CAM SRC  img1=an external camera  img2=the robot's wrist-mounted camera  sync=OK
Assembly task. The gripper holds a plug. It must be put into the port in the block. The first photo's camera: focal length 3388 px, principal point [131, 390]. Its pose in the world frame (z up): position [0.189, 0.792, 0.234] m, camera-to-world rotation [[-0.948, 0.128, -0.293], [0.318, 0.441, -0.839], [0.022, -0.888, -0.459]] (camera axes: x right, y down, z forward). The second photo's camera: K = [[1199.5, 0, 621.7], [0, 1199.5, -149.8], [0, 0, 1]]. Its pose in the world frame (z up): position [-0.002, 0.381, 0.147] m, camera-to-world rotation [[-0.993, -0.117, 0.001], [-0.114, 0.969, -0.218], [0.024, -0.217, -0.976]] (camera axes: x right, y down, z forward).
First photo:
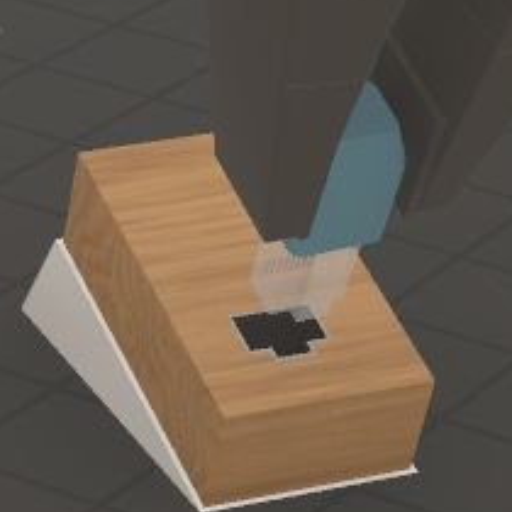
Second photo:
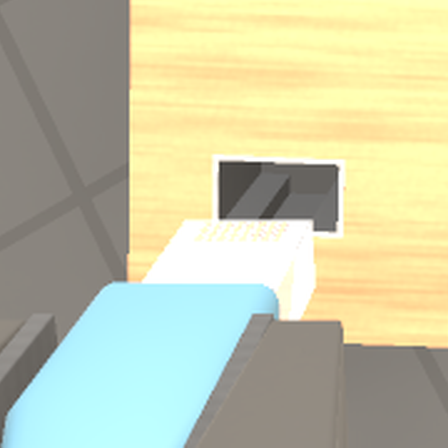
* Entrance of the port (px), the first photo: [279, 327]
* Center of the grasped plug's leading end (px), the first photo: [295, 290]
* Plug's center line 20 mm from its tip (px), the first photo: [326, 193]
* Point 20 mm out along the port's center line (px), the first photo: [304, 222]
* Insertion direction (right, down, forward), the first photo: [-0.14, 0.71, 0.69]
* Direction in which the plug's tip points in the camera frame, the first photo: [-0.17, 0.63, 0.75]
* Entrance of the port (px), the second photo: [278, 196]
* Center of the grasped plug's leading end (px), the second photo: [251, 252]
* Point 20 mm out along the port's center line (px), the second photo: [212, 288]
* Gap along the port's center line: 8.9 mm
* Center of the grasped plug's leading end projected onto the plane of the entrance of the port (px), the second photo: [278, 213]
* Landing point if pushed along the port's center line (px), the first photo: [284, 336]
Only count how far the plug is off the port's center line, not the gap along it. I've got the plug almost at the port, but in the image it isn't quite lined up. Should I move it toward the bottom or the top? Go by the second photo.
top
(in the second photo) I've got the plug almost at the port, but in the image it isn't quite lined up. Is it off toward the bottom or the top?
bottom
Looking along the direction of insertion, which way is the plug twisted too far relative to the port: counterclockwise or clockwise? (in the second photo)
counterclockwise
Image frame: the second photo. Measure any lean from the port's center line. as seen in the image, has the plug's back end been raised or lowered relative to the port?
it's been lowered.
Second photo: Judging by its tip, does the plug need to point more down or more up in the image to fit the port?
down
